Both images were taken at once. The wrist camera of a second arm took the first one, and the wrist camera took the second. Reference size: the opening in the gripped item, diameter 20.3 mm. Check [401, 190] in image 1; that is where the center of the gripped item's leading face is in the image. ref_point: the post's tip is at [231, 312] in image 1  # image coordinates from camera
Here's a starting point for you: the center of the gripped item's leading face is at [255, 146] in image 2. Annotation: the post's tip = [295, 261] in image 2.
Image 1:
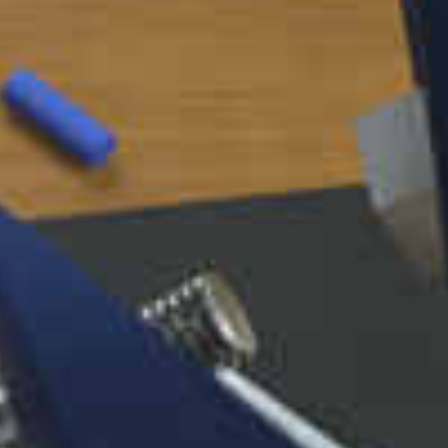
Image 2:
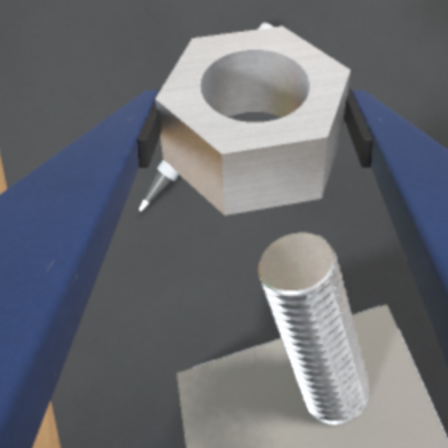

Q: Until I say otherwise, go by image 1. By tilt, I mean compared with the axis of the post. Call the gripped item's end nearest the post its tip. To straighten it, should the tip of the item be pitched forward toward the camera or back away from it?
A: The tip should be pitched forward toward the camera.

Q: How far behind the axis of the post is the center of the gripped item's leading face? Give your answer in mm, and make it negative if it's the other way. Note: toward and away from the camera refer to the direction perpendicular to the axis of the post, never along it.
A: -5

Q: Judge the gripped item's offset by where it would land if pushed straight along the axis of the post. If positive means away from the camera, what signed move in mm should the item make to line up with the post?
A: +5 mm
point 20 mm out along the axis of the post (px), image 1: [315, 264]
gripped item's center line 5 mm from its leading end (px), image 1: [424, 180]
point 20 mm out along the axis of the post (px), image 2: [278, 203]
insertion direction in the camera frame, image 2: [0.23, 0.78, 0.58]
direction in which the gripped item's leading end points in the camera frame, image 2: [0.00, 0.72, 0.69]
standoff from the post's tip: 43 mm
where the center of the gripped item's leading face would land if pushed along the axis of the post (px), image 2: [297, 281]
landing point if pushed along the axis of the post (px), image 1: [217, 299]
